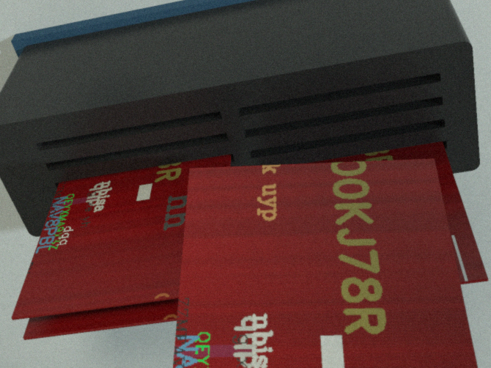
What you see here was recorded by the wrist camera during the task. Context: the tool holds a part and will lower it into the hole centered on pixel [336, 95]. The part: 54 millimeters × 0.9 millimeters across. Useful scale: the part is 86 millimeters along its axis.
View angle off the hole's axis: 33.3°
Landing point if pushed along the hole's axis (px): x=301, y=67
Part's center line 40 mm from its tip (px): x=319, y=331

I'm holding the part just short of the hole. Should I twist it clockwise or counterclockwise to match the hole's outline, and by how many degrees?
Counterclockwise, 8.1 degrees.

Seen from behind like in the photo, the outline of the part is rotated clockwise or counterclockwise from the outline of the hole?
clockwise
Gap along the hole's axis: 42.3 mm
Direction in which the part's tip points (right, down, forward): [0.03, -0.72, 0.69]

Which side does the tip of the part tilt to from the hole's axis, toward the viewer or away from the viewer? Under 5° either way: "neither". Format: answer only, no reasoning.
Toward
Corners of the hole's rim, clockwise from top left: x=236, y=108, x=440, y=72, x=440, y=81, x=239, y=116

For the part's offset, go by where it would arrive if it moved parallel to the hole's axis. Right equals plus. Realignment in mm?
8.5 mm

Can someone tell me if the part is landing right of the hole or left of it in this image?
It's landing left of it.

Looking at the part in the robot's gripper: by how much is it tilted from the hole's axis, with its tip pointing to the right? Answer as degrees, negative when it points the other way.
1.6

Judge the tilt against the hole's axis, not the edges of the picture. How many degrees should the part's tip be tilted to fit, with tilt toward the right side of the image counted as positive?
-1.6°

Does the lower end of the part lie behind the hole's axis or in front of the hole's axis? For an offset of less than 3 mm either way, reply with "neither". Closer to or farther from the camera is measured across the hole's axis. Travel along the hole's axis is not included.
In front
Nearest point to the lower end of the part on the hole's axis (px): x=352, y=195
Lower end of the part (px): x=309, y=164
